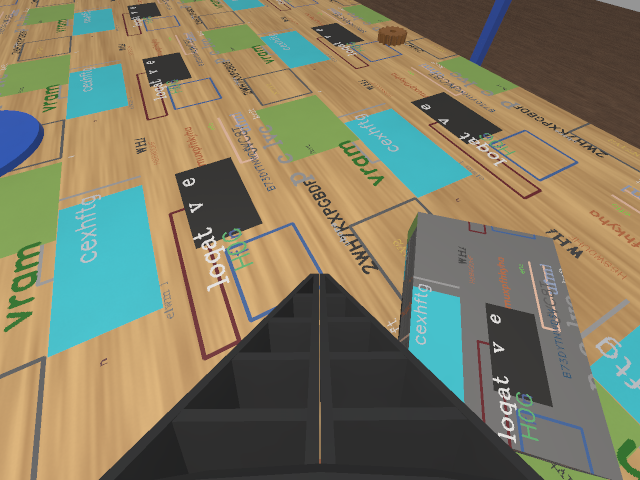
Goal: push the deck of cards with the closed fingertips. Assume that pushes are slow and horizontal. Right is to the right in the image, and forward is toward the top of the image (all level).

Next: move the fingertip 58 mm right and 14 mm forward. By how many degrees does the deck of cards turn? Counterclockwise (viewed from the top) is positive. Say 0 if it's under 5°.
-14
